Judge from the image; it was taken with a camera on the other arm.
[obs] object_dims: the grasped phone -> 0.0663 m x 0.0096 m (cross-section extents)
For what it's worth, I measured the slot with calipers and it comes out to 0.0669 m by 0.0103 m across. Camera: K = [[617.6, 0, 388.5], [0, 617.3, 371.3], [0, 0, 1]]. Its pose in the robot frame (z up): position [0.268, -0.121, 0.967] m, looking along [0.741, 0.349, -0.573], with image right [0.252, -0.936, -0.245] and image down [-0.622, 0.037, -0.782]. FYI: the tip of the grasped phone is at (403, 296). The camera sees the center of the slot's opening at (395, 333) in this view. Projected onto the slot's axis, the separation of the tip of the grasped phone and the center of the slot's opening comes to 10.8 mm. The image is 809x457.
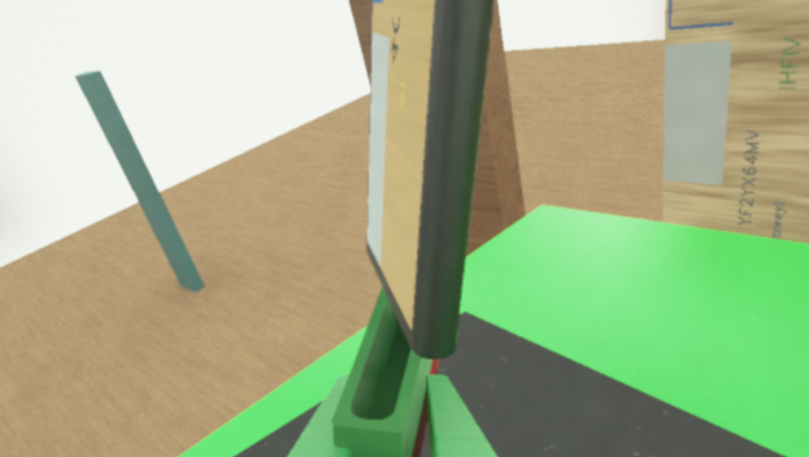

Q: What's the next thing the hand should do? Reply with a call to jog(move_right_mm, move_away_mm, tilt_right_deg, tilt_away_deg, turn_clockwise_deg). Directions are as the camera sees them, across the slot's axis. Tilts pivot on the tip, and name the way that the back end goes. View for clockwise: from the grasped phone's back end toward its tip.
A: jog(-2.3, -1.0, -4, -8, 22)

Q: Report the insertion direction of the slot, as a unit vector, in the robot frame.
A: [-0.01, 0.23, -0.97]

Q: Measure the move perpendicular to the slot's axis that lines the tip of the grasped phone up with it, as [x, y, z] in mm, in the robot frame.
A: [-1.5, 1.9, 0.5]

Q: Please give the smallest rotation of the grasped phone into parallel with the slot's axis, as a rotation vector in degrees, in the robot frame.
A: [-2, -8, -2]

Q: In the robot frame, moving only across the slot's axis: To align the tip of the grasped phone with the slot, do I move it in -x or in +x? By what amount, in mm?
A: -x, 1.5 mm

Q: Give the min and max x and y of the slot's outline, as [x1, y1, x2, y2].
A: [351, 271, 429, 418]

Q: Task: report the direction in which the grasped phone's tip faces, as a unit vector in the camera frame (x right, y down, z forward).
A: [-0.04, 0.86, 0.52]

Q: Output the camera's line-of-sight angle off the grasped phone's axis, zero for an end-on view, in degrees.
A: 66.0°

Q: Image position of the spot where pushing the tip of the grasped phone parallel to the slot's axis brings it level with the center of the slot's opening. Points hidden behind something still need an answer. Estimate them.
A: (404, 331)

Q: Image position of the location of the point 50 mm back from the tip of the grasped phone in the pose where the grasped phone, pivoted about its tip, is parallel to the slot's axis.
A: (402, 86)

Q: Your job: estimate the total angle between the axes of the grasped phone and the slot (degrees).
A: 8.6°

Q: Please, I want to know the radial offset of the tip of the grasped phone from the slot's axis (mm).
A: 2.5 mm
